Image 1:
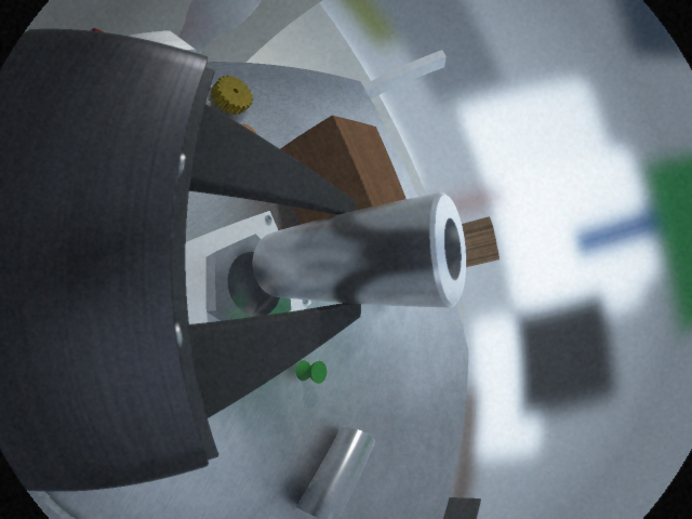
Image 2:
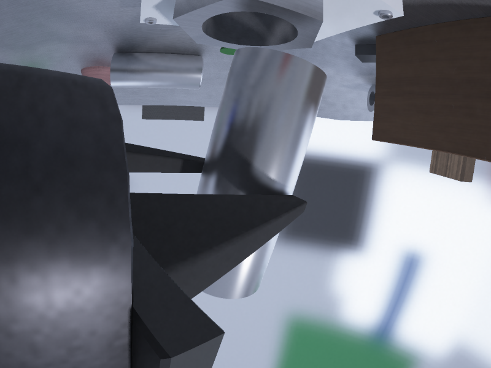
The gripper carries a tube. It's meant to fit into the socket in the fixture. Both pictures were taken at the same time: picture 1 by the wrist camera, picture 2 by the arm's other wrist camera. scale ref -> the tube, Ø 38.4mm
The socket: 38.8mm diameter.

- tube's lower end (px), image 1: (281, 264)
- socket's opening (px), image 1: (256, 283)
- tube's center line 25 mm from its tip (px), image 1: (309, 261)
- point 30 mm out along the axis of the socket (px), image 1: (290, 274)
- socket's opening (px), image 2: (249, 31)
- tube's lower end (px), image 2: (280, 65)
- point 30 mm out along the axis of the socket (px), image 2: (244, 102)
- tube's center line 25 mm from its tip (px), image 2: (264, 123)
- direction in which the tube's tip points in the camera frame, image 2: [0.27, -0.94, -0.22]
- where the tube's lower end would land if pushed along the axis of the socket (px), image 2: (282, 35)
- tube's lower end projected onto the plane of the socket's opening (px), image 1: (267, 268)

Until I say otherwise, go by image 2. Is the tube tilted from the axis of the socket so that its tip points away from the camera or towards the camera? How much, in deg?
0°

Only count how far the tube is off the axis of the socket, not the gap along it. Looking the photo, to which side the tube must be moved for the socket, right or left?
Left

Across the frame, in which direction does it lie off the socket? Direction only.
right

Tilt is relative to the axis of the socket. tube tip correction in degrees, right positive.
-12

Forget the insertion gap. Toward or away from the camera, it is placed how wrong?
Too far away from the camera

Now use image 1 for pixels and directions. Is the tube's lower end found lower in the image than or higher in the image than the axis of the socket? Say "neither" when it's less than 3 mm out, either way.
higher

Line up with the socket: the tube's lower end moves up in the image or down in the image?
down

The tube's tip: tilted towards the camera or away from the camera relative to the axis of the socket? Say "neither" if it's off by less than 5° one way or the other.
away
